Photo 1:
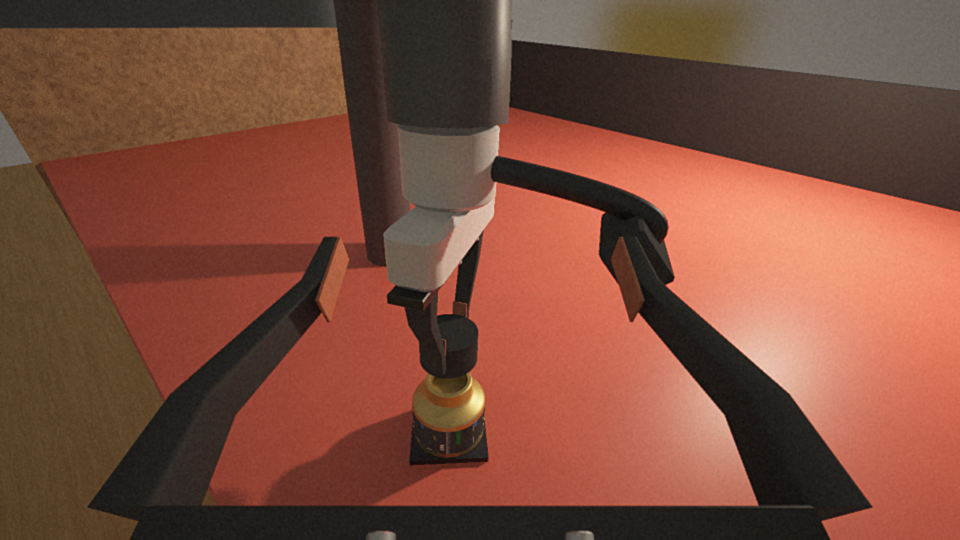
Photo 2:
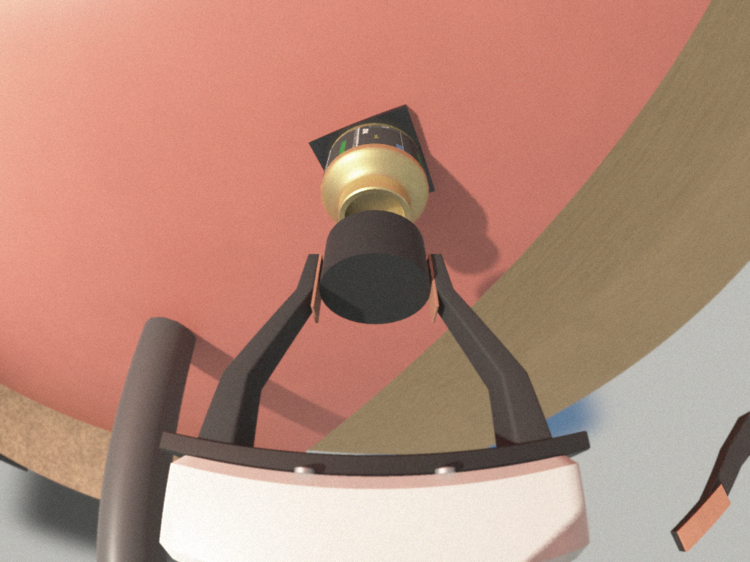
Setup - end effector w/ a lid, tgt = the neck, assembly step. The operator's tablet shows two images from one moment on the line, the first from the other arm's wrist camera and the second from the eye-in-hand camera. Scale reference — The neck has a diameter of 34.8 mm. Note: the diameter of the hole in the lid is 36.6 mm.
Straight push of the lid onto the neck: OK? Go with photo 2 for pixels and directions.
Yes. It's lined up and straight, so slide it straight on.
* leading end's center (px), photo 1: (448, 357)
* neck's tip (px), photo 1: (448, 379)
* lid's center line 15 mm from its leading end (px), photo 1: (448, 341)
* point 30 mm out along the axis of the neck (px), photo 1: (448, 348)
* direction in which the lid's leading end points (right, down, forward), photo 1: [-0.04, 0.87, 0.49]
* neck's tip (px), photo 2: (374, 218)
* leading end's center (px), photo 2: (375, 249)
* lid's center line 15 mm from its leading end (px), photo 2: (375, 275)
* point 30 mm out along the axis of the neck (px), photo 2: (374, 264)
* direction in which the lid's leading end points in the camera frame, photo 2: [0.00, -0.75, 0.66]
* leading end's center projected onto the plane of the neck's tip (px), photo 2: (375, 218)
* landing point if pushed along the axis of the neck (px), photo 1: (448, 379)

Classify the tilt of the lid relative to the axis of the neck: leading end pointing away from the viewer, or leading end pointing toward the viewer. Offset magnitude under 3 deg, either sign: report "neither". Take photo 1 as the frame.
neither
